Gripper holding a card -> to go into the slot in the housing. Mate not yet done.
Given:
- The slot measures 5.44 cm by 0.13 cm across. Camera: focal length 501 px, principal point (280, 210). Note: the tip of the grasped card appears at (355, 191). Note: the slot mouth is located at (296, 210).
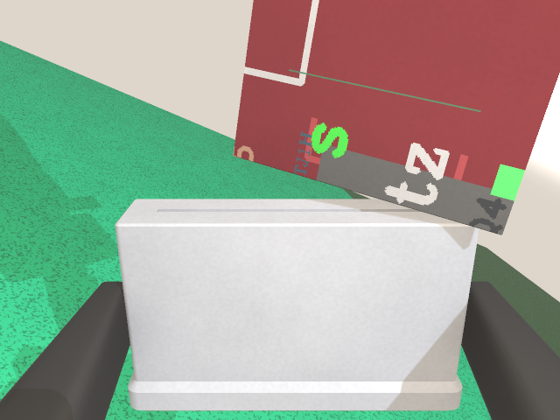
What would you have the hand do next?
Swing the card's rear end 9 deg to the left, pivoting on its tip. Turn it 25 deg anticlockwise, as seen from its rear end. Move the card 11.2 mm to the left. Then push it straight in.
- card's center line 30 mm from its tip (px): (392, 27)
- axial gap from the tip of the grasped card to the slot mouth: 4.1 mm
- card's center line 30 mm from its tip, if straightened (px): (364, 25)
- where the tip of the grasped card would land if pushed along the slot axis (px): (353, 211)
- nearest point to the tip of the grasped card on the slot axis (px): (296, 190)
